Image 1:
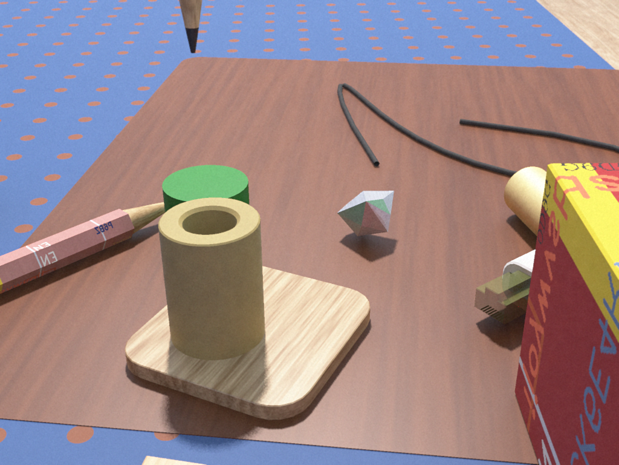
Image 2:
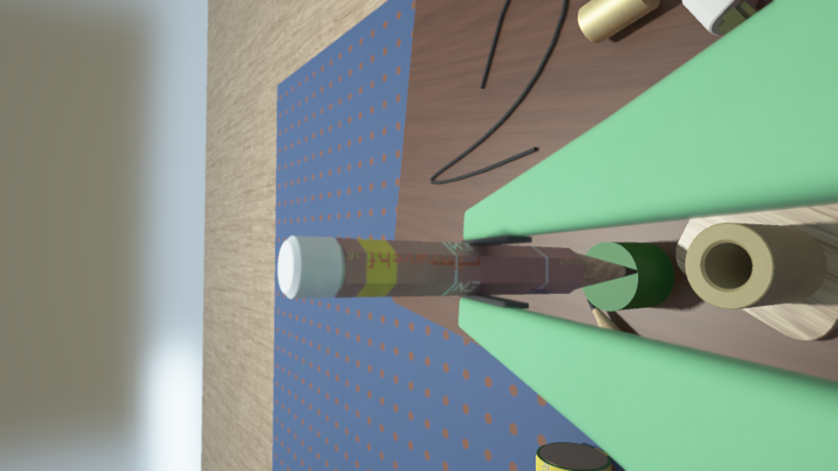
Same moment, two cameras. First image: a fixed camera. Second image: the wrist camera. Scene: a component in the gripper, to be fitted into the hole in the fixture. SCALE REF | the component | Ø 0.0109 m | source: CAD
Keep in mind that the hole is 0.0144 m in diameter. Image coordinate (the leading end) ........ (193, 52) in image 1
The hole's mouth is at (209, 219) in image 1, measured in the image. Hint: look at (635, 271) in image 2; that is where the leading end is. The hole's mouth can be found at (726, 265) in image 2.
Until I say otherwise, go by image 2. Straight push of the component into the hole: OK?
Not yet. Swing the component's tail end 2° closer to the camera, pivoting on its leading end. Then guide it straight in.
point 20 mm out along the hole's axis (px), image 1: (204, 149)
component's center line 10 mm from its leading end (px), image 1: (191, 9)
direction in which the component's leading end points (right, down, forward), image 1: [-0.02, 0.89, 0.45]
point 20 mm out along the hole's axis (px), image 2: (689, 266)
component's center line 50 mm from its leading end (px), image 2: (482, 269)
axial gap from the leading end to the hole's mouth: 44.7 mm
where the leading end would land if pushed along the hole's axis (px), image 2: (725, 268)
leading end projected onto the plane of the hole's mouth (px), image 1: (206, 219)
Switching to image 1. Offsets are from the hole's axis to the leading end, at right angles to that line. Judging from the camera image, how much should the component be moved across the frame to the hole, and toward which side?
0.8 mm toward the right
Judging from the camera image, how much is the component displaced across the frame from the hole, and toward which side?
0.8 mm toward the left
